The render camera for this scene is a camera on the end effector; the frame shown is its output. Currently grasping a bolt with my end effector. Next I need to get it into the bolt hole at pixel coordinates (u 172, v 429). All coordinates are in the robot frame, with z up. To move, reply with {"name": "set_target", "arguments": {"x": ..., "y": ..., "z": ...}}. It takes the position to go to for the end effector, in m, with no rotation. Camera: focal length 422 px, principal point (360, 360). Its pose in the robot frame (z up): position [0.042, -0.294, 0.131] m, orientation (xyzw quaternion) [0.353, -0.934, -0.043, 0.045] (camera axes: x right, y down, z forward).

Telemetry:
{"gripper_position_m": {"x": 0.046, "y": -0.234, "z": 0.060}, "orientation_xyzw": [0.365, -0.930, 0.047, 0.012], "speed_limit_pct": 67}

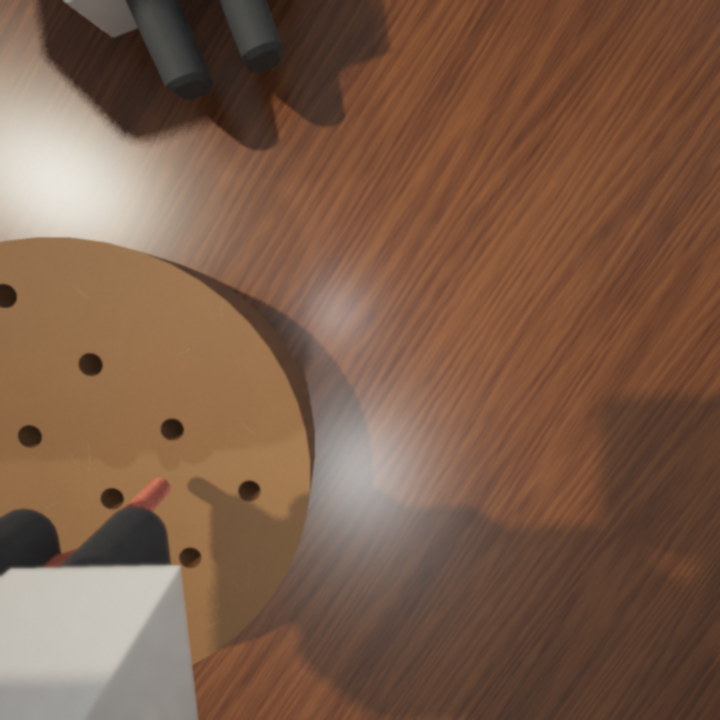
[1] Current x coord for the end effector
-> 0.046
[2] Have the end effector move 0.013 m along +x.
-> {"name": "set_target", "arguments": {"x": 0.059, "y": -0.234, "z": 0.060}}
